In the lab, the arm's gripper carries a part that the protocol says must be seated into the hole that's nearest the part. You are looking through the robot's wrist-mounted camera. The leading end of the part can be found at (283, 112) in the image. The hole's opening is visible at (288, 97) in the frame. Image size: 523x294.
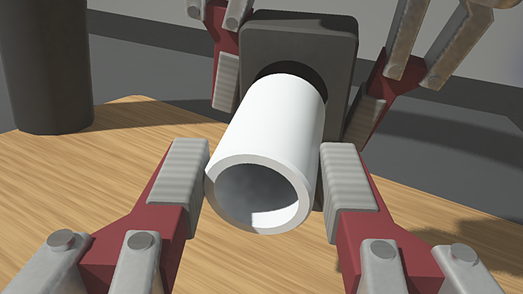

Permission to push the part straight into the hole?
Yes. It's lined up and straight, so slide it straight in.
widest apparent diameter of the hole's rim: 78 px
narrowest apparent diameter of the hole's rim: 69 px
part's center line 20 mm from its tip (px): (273, 143)
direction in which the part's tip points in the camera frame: [0.21, -0.57, 0.79]
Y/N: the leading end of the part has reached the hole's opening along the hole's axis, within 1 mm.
no
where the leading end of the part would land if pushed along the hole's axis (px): (288, 97)
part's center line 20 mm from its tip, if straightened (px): (273, 143)
